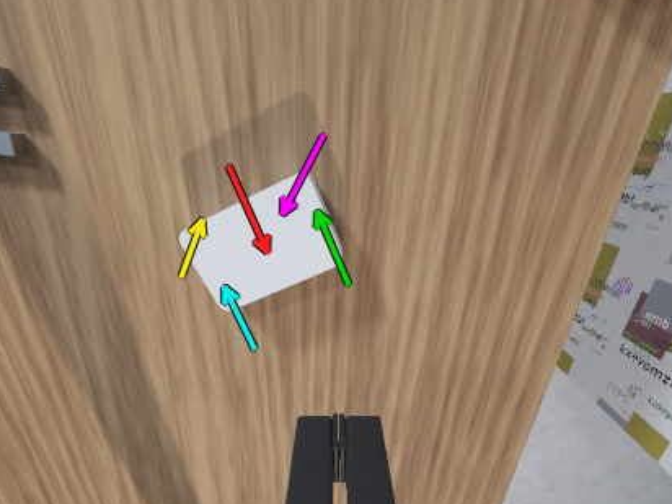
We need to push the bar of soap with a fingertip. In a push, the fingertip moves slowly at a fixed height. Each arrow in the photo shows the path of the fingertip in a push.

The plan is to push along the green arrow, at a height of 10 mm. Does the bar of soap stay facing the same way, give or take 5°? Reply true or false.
false
